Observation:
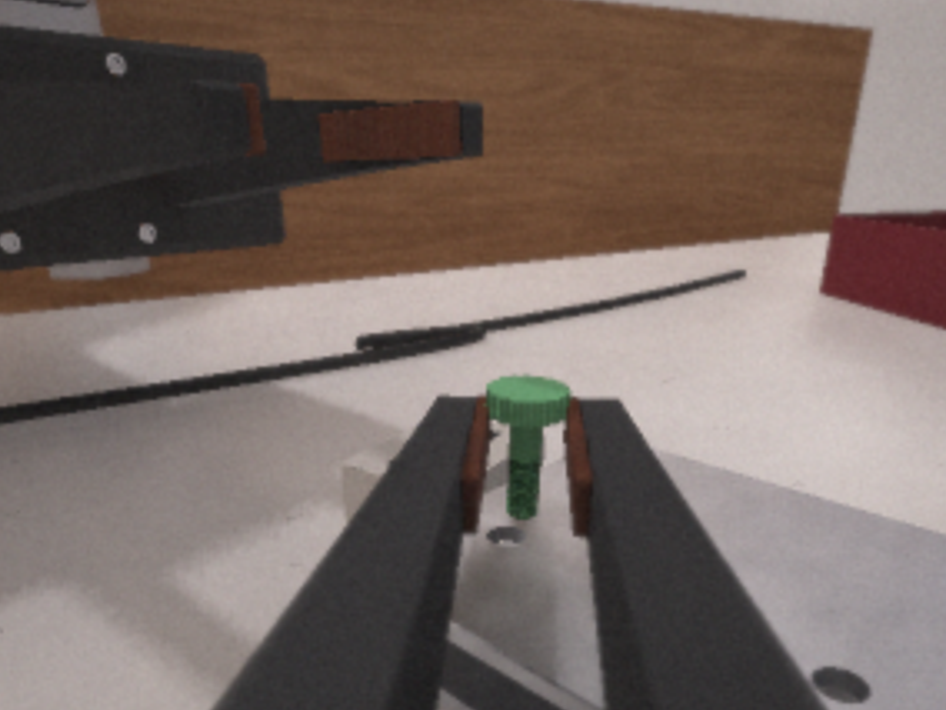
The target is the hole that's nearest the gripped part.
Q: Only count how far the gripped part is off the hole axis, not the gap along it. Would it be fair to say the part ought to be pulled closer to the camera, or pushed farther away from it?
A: pulled
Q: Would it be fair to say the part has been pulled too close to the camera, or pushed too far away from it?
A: pushed
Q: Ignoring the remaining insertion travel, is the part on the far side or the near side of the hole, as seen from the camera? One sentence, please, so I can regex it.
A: It is on the far side.
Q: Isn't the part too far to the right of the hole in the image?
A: Yes
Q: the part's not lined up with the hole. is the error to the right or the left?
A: to the right
